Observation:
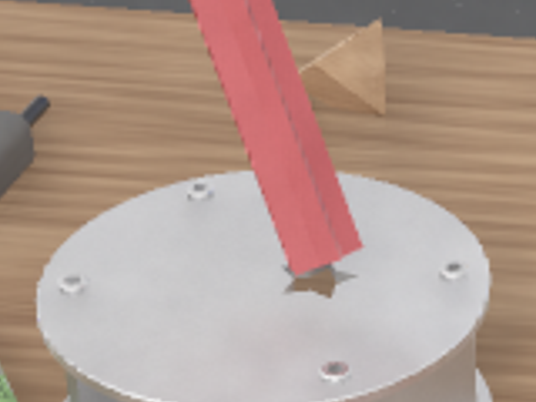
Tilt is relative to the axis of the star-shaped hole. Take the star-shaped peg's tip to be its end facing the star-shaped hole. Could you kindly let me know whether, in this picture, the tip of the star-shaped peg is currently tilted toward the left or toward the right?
The tip is tilted toward the right.

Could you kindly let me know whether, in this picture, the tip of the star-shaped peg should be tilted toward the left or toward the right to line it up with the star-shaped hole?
The tip should be tilted toward the left.

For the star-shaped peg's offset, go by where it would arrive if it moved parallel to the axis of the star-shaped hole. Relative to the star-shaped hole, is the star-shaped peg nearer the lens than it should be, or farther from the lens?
Nearer

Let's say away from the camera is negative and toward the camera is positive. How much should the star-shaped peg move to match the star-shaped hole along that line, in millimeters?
-11.3 mm

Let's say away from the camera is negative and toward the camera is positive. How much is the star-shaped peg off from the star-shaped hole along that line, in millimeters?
+11.3 mm

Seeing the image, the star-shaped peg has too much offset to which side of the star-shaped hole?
The right

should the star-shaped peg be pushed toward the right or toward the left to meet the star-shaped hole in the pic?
toward the left

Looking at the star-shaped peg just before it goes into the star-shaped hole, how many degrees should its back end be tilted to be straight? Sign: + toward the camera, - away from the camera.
+26°

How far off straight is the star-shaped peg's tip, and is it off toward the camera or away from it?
26°, toward the camera
